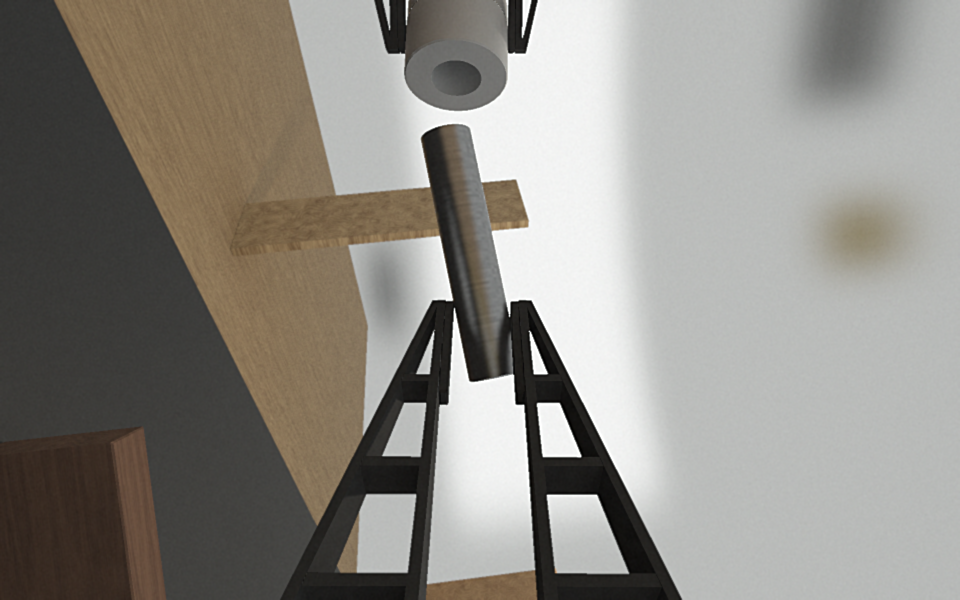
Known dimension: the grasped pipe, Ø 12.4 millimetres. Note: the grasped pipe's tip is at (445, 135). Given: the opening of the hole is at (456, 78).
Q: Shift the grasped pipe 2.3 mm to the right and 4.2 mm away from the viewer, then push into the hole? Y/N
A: No. Swing the grasped pipe's rear end 13° to the left and 13° toward the viewer, pivoting on its tip. Then make that move, and guide it straight in.
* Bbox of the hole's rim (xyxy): [431, 60, 481, 95]
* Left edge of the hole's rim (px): (430, 77)
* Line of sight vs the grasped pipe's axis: 68°
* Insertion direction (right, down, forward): [0.00, -0.94, 0.34]
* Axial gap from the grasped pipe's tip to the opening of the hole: 20.5 mm
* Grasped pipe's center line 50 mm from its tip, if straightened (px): (440, 333)
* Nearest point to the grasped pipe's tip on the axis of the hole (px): (454, 145)
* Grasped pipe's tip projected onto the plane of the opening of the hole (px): (447, 66)
